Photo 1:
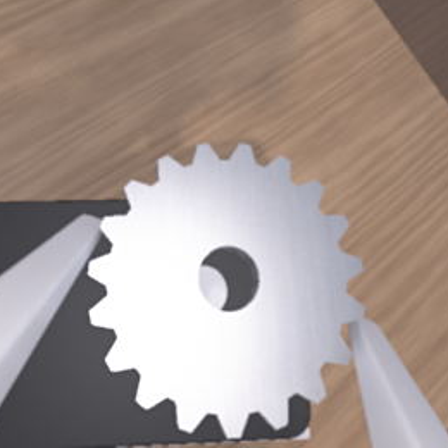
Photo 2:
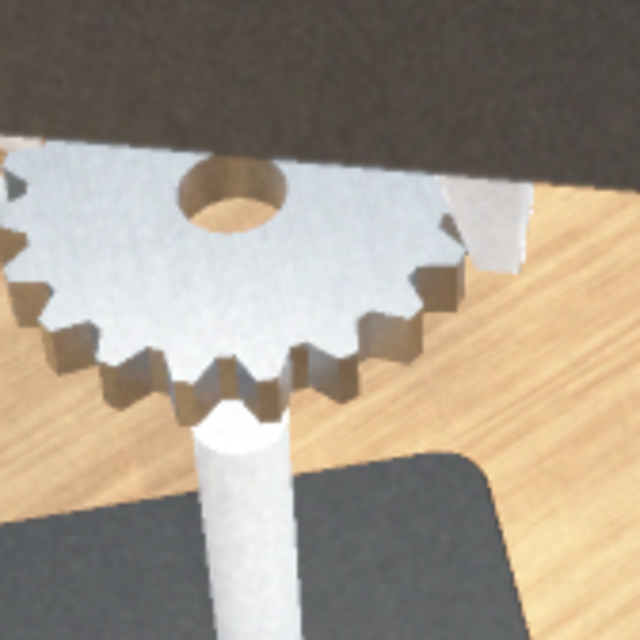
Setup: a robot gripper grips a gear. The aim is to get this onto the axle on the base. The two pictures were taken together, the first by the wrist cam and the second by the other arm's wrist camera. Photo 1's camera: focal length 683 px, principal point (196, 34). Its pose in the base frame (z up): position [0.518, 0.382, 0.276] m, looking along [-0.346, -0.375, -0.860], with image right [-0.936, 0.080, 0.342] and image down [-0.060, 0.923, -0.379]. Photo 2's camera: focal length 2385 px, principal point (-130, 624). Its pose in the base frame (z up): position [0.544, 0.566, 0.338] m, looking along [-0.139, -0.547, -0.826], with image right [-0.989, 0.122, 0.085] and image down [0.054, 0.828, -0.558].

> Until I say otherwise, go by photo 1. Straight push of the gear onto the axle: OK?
No. Shift the gear 2 mm left. Then slide it straight on.

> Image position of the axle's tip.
(202, 291)

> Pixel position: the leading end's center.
(223, 281)

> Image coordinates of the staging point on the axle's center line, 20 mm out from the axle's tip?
(210, 286)

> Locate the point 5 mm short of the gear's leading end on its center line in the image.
(226, 279)

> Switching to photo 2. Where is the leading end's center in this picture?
(235, 239)

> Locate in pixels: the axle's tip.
(239, 415)

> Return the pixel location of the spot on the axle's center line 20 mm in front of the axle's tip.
(230, 317)

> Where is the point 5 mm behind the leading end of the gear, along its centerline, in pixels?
(233, 211)

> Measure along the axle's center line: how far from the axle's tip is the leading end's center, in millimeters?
34 mm

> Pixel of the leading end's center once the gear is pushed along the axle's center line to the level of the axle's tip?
(250, 410)

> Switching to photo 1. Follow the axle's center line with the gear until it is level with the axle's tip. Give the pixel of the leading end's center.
(208, 289)

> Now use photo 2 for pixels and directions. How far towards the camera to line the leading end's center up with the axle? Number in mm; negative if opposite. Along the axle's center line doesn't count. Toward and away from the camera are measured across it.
1
